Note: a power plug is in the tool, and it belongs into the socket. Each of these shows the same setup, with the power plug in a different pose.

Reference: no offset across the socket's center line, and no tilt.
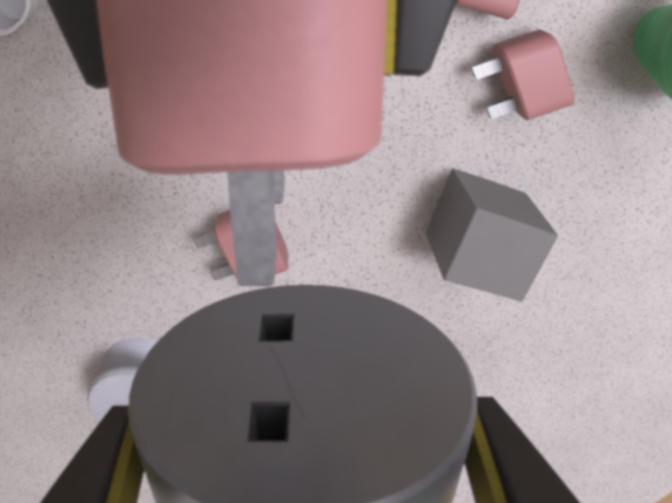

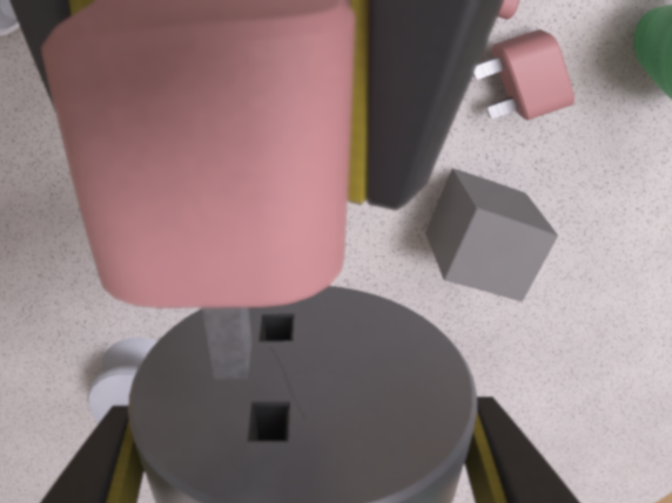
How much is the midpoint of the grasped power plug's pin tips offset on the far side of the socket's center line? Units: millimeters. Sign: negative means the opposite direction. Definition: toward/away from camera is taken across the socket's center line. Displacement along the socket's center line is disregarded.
-1
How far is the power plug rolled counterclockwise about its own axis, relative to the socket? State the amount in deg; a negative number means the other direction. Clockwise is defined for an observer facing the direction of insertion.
0

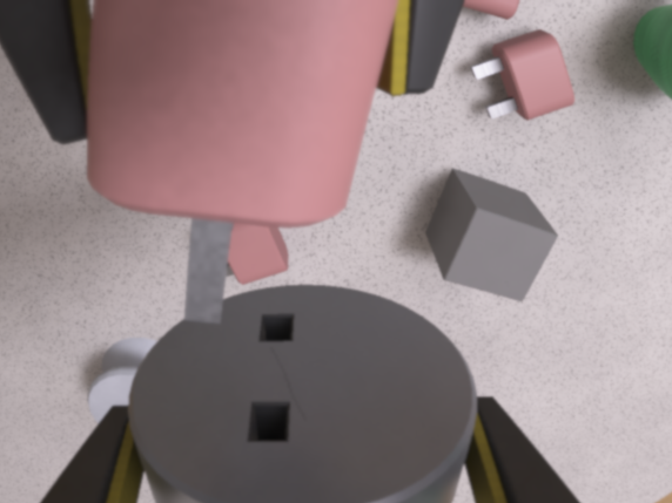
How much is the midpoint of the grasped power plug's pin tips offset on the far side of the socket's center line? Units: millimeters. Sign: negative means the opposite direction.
-1
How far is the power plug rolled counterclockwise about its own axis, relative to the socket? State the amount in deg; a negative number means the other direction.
3

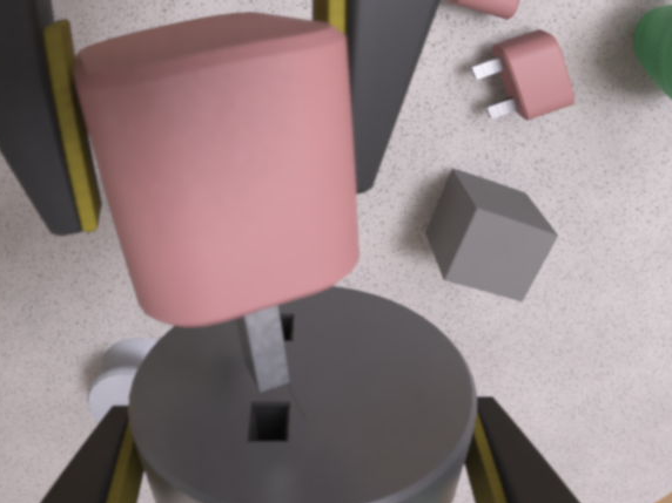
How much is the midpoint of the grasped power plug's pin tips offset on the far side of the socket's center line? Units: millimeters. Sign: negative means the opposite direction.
1
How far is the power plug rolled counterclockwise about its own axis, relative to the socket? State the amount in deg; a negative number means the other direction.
23

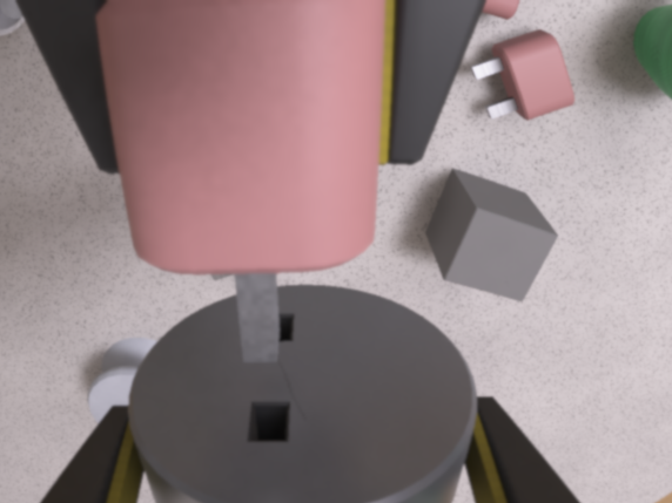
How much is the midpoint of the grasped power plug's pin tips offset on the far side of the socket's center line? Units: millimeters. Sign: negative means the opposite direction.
0
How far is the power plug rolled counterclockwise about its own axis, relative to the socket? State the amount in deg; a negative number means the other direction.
0

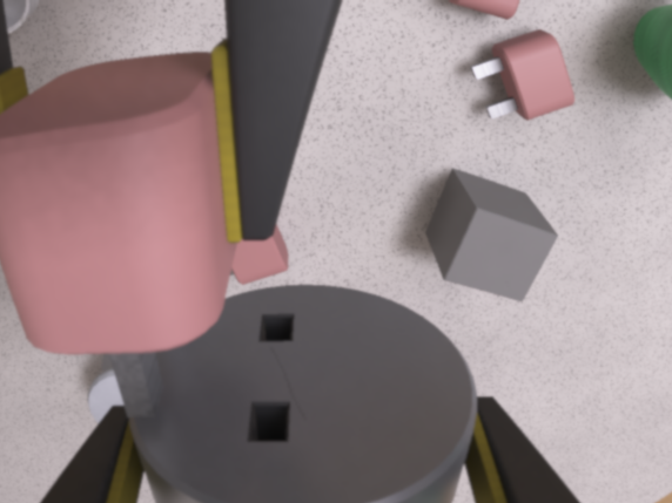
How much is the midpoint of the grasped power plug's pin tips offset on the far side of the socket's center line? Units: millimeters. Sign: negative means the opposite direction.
6
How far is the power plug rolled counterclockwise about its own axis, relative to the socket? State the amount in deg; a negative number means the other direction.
0

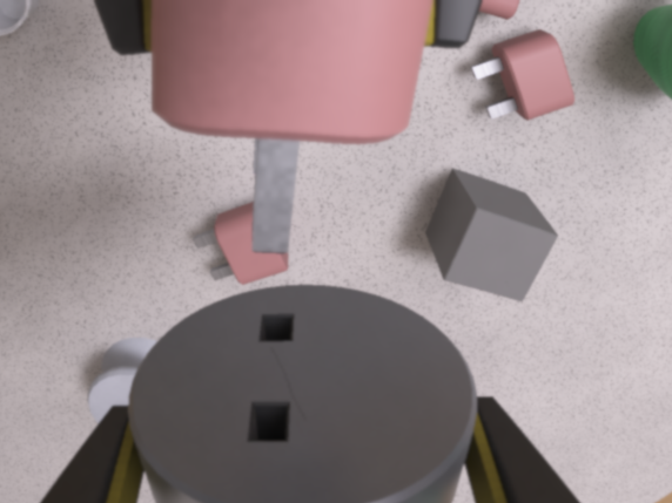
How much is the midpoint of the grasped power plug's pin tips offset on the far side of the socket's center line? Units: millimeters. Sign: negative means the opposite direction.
3
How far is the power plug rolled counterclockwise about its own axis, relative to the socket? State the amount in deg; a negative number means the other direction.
5
